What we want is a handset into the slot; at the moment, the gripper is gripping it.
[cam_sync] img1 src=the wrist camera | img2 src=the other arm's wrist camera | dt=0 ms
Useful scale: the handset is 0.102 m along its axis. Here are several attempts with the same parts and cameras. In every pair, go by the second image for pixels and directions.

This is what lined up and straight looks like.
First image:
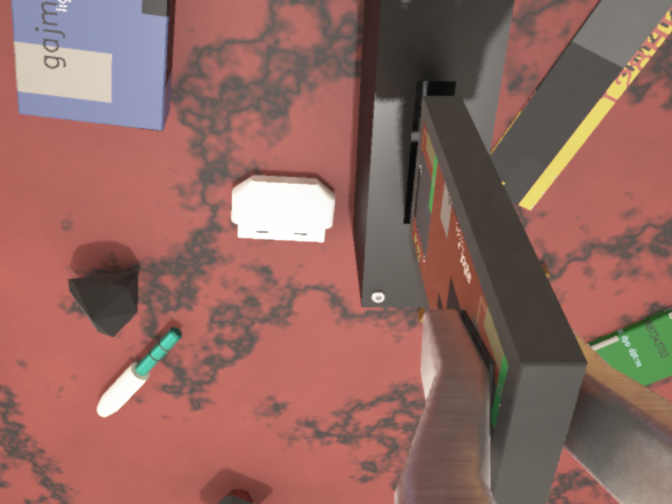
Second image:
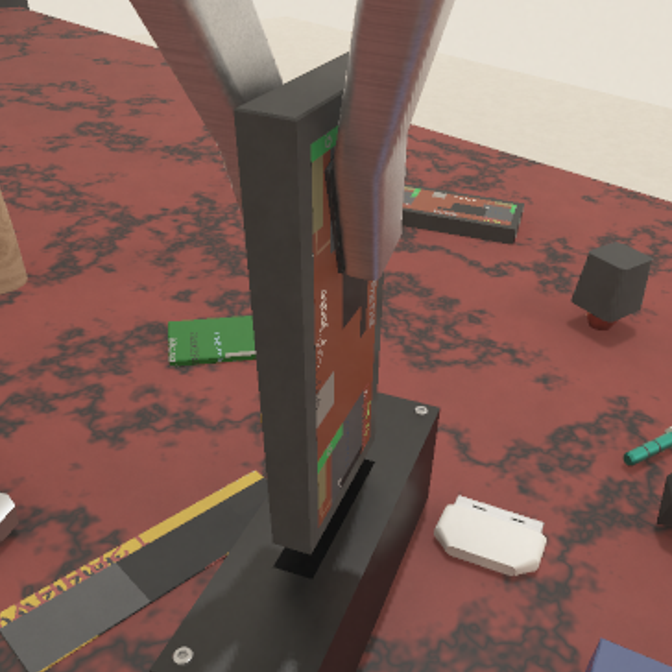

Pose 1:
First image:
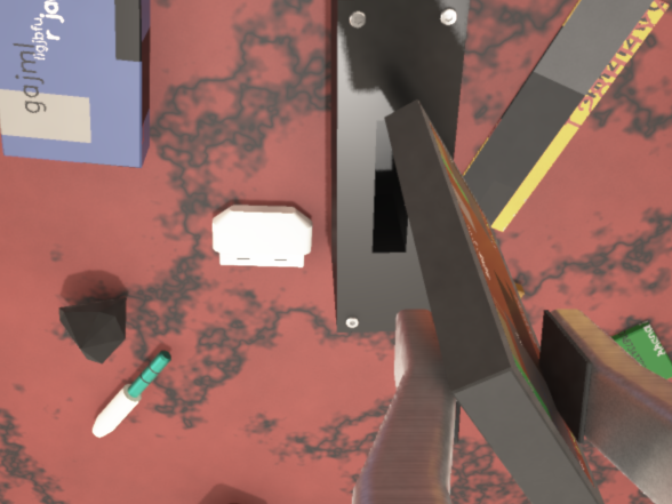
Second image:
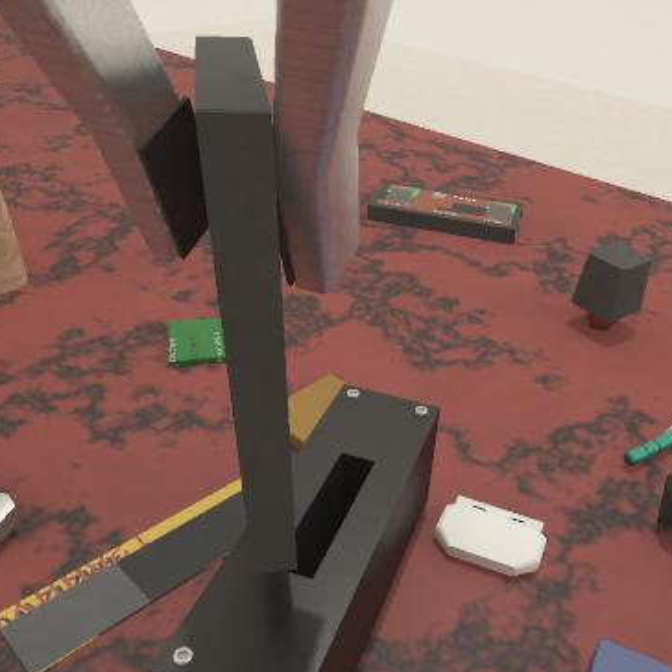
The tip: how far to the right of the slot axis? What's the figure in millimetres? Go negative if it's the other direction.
-16

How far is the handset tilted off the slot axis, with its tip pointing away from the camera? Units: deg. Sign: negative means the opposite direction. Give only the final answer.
0

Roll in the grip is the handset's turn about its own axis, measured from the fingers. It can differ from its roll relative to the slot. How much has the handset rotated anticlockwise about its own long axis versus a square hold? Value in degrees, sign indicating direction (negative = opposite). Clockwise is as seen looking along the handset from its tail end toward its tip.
32

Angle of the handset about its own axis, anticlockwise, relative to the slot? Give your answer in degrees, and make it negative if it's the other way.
30

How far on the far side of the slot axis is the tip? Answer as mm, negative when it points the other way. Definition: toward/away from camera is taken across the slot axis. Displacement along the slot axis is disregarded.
-7
